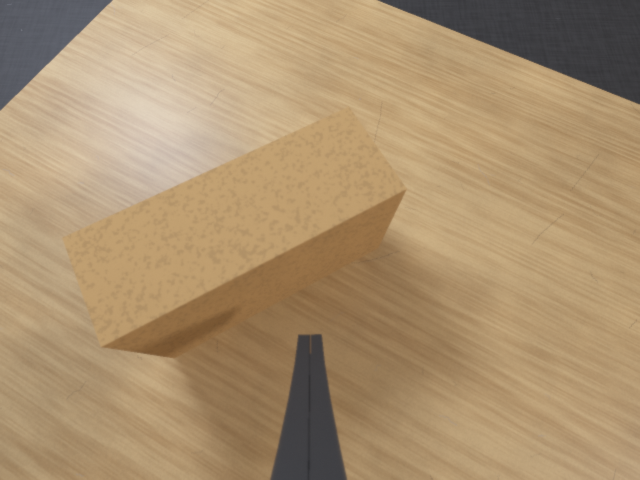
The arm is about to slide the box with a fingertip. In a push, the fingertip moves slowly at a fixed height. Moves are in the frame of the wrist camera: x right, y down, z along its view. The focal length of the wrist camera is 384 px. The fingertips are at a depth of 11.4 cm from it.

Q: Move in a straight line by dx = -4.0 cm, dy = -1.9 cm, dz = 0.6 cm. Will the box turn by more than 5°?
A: Yes.

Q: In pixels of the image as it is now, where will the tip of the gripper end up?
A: (183, 278)

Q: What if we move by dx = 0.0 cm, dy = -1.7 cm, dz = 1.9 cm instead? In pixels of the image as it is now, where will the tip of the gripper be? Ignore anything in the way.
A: (311, 280)

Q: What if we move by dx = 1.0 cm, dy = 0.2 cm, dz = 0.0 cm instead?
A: (344, 349)

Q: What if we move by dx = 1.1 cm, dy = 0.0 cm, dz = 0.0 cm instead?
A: (345, 344)

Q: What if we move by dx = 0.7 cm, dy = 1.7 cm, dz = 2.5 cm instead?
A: (331, 373)

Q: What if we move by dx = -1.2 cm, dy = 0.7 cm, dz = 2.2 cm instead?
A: (276, 346)

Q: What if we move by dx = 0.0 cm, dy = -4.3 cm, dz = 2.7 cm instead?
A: (312, 205)
